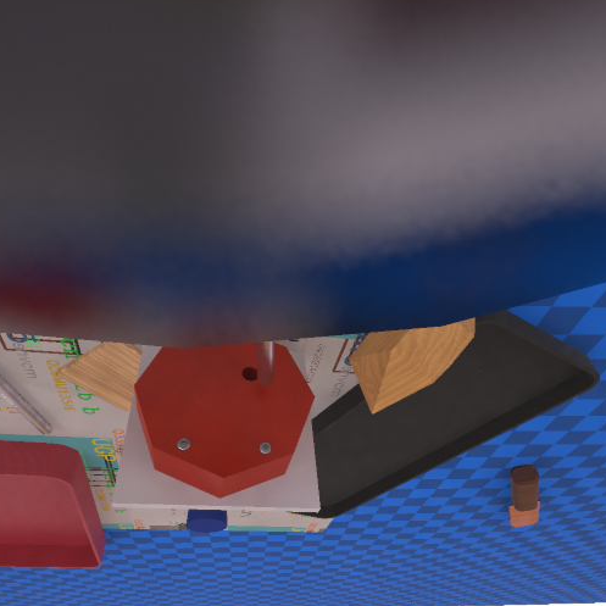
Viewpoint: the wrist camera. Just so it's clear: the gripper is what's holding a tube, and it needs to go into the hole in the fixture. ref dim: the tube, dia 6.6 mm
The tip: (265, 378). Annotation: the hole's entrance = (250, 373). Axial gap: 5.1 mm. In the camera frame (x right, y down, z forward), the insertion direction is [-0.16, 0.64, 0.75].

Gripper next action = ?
Swing the tube's back end 9 degrees right, pivoting on its tip. Shift the tube 6.5 mm left and 4.5 mm to the far side. Then guide it straight in.
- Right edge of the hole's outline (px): (258, 375)
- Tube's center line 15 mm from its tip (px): (265, 354)
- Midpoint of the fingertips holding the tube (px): (264, 291)
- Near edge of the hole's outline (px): (248, 380)
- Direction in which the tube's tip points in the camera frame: [0.00, 0.67, 0.74]
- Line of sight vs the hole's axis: 37 degrees
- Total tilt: 9 degrees
